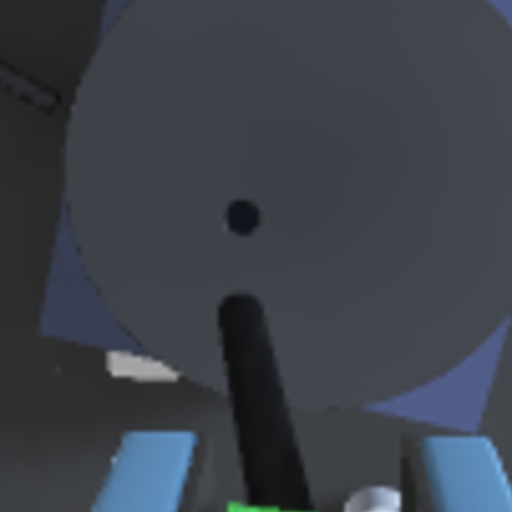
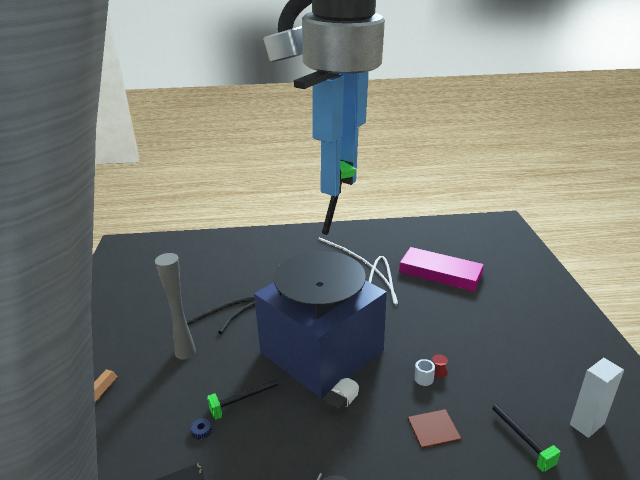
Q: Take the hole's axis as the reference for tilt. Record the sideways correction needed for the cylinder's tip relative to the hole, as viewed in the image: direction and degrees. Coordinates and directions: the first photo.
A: Right, 8°
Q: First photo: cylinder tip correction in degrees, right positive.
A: 8
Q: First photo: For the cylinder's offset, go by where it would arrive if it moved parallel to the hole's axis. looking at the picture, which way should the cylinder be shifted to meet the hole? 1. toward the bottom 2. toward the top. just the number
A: 2
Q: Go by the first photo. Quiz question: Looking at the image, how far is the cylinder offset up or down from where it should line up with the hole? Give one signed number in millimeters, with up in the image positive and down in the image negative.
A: -5.8 mm
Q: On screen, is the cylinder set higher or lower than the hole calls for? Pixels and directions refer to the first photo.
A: lower
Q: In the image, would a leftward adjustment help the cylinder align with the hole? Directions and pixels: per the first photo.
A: Yes
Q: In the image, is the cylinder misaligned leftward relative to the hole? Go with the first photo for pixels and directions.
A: No
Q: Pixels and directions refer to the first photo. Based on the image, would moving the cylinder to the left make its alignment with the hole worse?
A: No
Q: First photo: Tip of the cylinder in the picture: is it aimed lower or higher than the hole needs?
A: higher
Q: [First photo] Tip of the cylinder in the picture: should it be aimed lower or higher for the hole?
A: lower
